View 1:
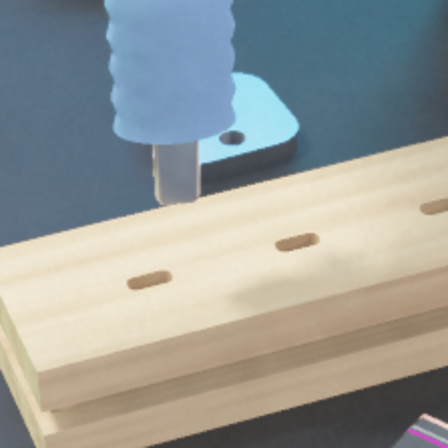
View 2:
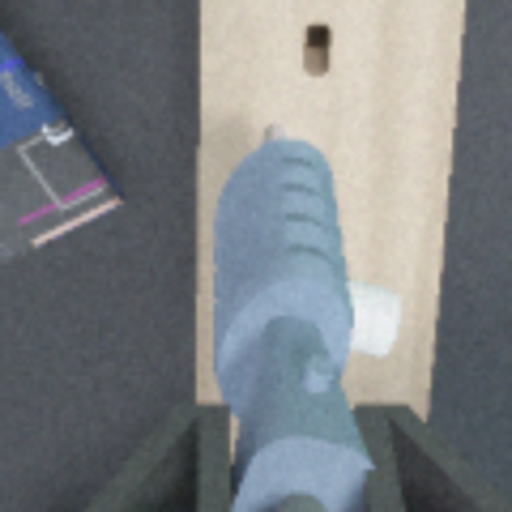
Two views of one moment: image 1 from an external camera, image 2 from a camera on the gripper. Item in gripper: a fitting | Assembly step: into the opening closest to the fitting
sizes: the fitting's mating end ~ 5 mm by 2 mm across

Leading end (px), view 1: [178, 200]
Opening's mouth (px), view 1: [149, 280]
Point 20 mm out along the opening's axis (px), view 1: [143, 135]
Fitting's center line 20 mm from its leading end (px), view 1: [170, 34]
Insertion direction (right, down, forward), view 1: [0.08, 0.68, 0.73]
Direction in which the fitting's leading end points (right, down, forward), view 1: [0.09, 0.70, 0.70]
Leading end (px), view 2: [269, 144]
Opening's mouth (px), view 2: [317, 49]
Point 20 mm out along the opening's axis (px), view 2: [325, 164]
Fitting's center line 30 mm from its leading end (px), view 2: [286, 403]
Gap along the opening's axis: 13.5 mm
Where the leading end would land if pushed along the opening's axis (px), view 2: [270, 69]
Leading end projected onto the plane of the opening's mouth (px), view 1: [180, 296]

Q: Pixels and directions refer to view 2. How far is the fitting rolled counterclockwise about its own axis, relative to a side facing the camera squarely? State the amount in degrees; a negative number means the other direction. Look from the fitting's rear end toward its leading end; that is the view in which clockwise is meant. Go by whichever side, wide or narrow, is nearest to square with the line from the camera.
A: -20

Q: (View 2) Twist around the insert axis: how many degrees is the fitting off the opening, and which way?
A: 15°, clockwise

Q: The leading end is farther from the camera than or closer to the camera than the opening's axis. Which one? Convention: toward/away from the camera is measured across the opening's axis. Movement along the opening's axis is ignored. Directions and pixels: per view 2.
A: Farther

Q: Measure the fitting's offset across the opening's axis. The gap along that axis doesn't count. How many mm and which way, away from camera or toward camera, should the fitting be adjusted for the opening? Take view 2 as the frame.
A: 2.0 mm toward the camera.
